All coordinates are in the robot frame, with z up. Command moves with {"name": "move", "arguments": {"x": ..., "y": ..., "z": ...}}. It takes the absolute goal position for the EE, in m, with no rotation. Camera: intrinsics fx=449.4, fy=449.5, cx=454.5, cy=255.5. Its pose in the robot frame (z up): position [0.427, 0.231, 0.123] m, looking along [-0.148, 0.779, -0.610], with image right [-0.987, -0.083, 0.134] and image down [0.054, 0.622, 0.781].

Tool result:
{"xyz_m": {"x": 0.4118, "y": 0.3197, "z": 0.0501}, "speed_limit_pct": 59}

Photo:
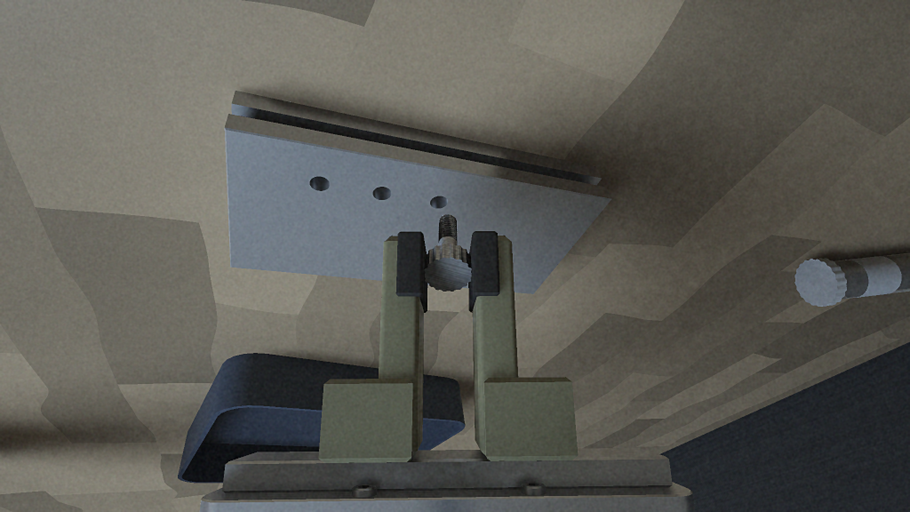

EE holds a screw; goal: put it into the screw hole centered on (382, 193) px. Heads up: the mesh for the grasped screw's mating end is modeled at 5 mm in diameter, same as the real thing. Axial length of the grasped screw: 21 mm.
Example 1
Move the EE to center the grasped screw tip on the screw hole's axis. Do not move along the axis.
{"name": "move", "arguments": {"x": 0.4295, "y": 0.3293, "z": 0.0501}}
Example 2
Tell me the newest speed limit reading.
59%
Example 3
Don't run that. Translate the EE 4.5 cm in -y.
{"name": "move", "arguments": {"x": 0.4118, "y": 0.2747, "z": 0.0501}}
